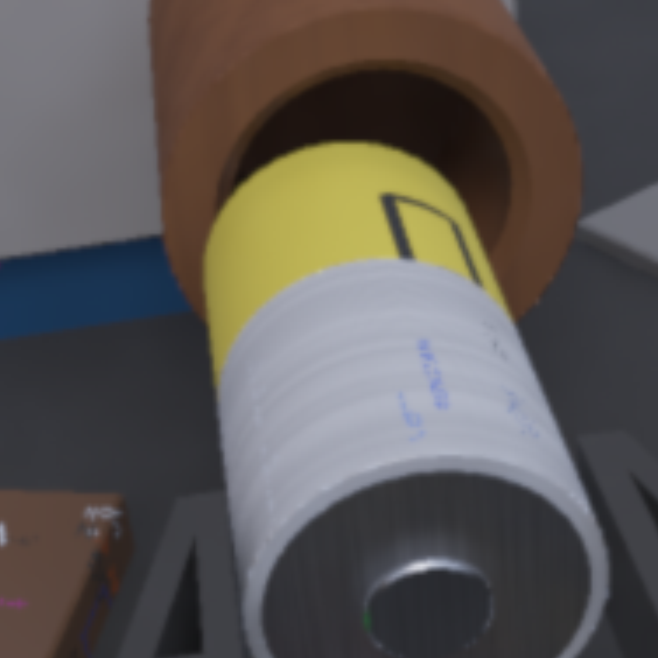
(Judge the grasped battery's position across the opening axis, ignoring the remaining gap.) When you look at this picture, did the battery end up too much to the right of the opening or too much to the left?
left
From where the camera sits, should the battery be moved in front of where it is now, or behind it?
in front
